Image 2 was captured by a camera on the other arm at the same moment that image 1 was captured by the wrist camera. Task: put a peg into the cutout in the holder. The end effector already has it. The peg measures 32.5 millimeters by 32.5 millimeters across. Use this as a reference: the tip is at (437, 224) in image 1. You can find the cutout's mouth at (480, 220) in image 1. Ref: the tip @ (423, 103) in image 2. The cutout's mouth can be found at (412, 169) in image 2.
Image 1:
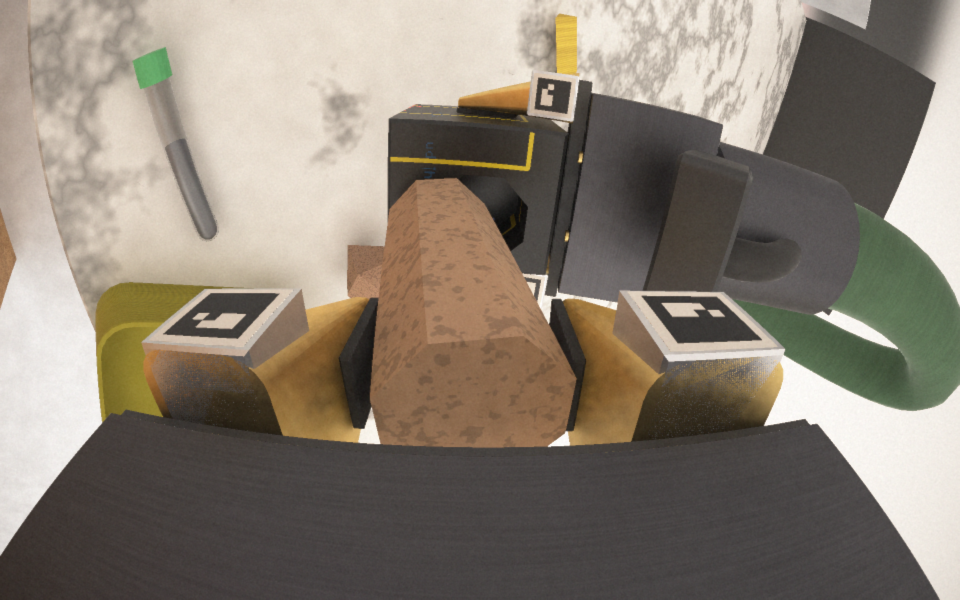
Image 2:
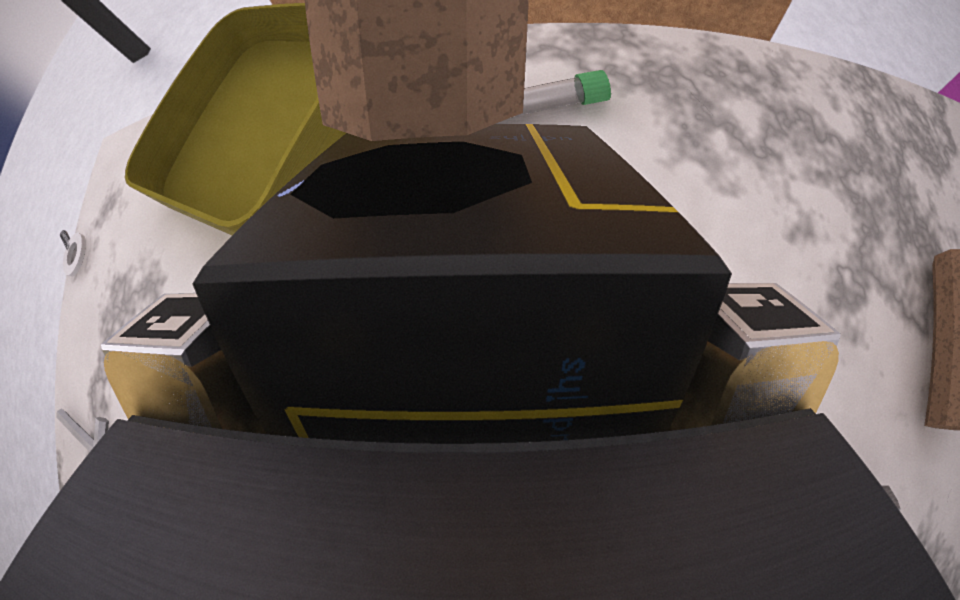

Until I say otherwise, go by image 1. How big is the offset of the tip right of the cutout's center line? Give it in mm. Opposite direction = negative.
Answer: -15
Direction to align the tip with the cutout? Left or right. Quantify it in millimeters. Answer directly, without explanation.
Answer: 15 mm right
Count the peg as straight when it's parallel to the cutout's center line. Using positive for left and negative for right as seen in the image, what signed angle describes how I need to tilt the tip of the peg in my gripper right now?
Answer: -9°
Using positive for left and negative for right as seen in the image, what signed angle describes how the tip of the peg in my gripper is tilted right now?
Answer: 9°
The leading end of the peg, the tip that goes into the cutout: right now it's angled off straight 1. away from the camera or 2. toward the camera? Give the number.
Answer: 1
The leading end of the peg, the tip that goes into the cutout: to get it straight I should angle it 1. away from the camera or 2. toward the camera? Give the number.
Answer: 2
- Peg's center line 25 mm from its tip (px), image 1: (443, 253)
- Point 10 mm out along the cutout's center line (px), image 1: (479, 230)
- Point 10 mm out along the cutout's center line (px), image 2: (407, 103)
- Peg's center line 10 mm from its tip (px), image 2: (420, 48)
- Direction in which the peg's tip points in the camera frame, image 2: [-0.01, 0.71, 0.70]
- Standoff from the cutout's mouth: 8 mm
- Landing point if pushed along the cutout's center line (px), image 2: (425, 145)
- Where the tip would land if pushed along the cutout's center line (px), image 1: (439, 216)
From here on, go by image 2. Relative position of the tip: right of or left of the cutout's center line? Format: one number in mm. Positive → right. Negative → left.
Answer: 2
